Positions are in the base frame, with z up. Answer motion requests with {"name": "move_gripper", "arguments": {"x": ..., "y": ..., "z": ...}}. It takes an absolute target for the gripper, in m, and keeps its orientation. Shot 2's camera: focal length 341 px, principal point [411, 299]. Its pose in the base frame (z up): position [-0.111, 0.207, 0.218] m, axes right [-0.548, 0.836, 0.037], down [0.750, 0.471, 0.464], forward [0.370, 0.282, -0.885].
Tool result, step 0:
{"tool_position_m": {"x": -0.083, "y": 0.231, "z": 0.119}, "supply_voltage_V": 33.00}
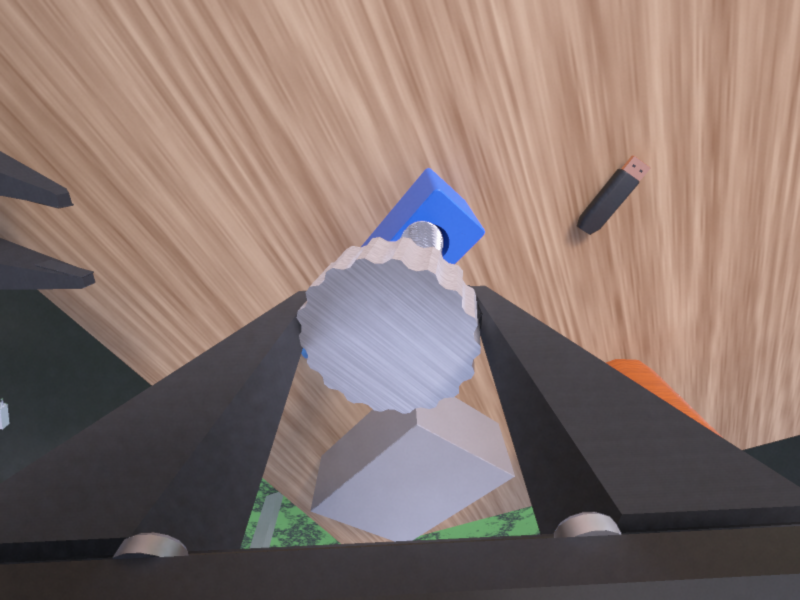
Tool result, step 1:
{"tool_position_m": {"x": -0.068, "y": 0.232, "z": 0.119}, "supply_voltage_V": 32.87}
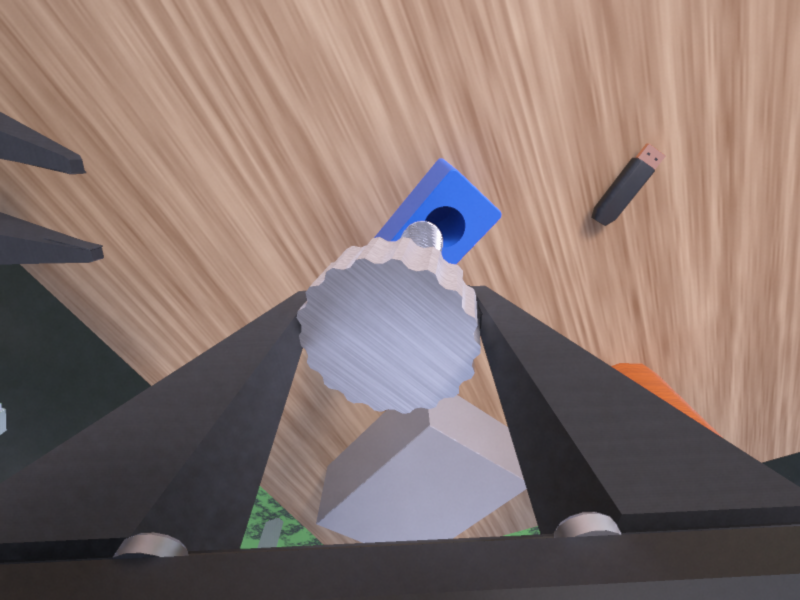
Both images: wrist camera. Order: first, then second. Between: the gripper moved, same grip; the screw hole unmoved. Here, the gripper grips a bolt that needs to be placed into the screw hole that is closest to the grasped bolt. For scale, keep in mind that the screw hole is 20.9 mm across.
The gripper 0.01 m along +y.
{"name": "move_gripper", "arguments": {"x": -0.068, "y": 0.242, "z": 0.119}}
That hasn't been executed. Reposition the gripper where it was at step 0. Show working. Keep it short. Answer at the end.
Now at {"x": -0.068, "y": 0.232, "z": 0.119}
Move by {"x": -0.015, "y": -0.001, "z": 0.000}
x: -0.068 - 0.015 = -0.083
y: 0.232 - 0.001 = 0.231
z: 0.119 + 0.000 = 0.119
Answer: {"name": "move_gripper", "arguments": {"x": -0.083, "y": 0.231, "z": 0.119}}
